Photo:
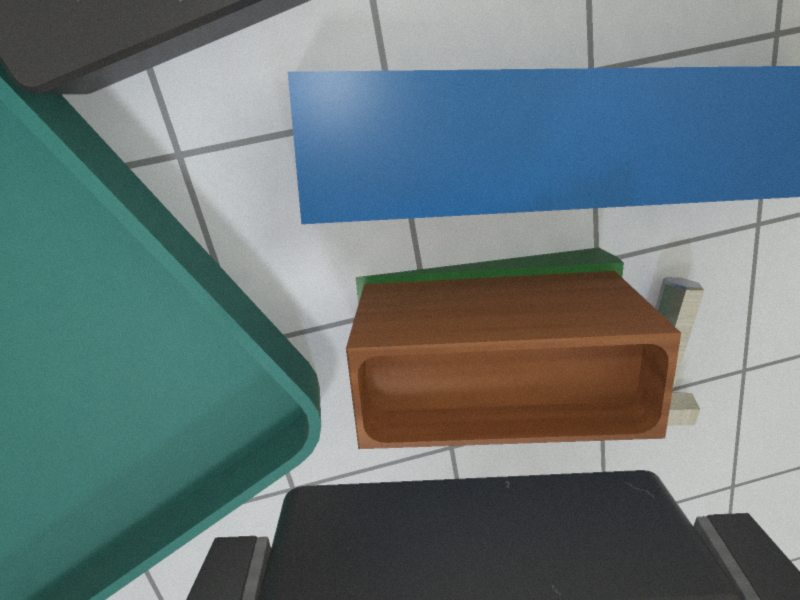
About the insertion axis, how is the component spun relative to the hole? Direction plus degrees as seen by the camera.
CW 2°
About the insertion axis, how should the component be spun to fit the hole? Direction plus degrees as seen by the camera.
CCW 2°
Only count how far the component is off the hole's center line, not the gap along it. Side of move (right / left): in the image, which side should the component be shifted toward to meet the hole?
Right
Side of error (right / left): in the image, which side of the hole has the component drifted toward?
Left
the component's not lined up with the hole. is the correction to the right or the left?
to the right
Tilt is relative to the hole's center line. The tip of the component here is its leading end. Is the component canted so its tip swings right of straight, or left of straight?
Left
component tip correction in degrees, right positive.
3
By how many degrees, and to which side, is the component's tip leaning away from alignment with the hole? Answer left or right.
3 degrees, left
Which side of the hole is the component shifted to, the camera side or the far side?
The far side, 4.3 mm.
